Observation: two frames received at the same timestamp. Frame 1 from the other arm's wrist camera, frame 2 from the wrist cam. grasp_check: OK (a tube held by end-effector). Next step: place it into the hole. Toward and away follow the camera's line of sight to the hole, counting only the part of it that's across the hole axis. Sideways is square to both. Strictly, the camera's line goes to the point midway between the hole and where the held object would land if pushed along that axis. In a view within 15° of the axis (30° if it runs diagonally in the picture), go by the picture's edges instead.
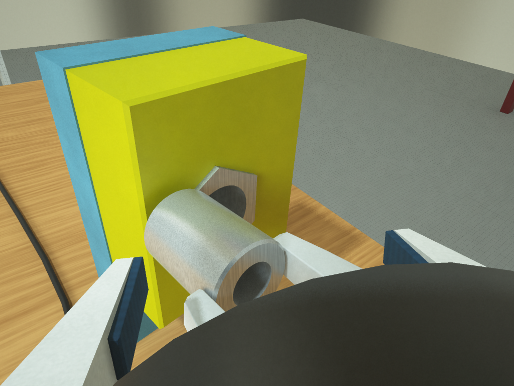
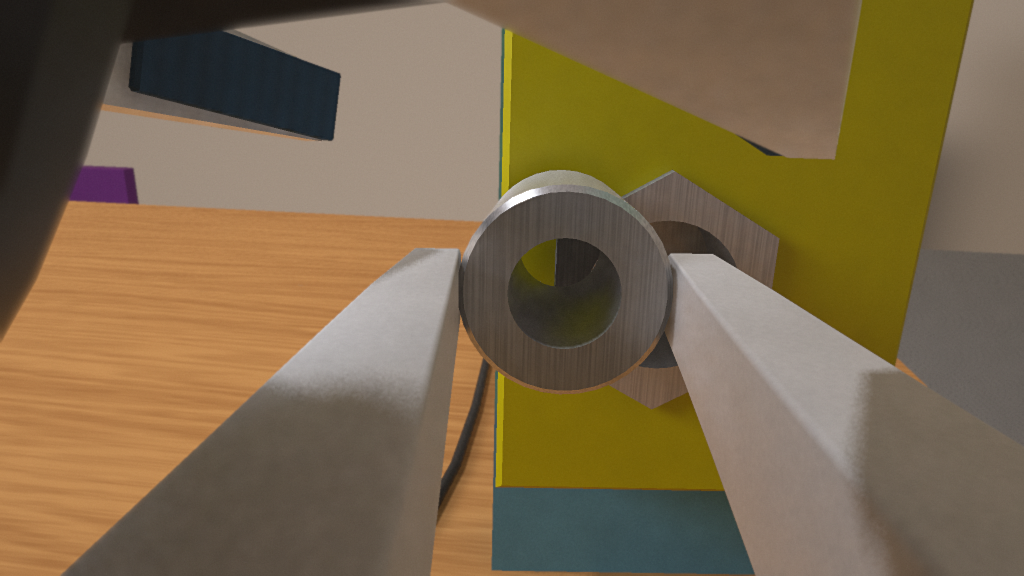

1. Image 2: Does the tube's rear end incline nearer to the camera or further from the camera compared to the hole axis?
nearer
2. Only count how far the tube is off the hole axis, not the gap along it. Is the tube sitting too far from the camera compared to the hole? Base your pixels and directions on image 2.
No
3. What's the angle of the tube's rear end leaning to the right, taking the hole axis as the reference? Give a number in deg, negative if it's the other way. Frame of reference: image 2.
-0.8
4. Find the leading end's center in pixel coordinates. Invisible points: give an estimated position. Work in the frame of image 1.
[181, 225]
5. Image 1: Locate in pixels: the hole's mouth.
[219, 219]
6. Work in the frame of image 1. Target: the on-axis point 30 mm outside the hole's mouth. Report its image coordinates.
[262, 249]
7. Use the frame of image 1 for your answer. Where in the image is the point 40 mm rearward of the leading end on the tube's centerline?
[239, 273]
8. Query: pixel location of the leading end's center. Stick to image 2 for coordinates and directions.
[559, 247]
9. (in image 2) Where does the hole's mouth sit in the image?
[662, 297]
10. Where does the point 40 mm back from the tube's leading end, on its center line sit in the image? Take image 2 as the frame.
[563, 284]
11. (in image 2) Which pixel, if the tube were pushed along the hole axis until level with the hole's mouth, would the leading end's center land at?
[558, 243]
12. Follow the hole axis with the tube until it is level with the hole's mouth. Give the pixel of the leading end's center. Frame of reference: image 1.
[175, 221]
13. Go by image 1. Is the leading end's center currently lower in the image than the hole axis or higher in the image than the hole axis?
lower
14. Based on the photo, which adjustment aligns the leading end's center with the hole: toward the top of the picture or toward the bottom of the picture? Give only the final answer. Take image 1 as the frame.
up
